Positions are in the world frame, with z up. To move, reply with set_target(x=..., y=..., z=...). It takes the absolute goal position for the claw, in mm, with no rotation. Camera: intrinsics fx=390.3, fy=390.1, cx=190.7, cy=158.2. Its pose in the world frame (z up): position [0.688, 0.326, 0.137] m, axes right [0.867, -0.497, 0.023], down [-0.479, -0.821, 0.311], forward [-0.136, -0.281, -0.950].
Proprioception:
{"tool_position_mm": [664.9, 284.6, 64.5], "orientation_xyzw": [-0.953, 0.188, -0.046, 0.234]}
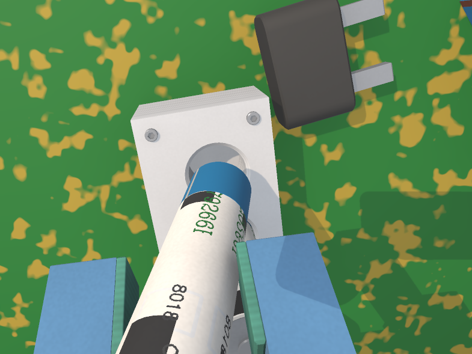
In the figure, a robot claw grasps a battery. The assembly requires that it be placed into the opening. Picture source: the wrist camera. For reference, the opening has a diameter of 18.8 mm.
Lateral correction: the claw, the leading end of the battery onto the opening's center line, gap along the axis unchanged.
set_target(x=665.4, y=285.3, z=64.5)
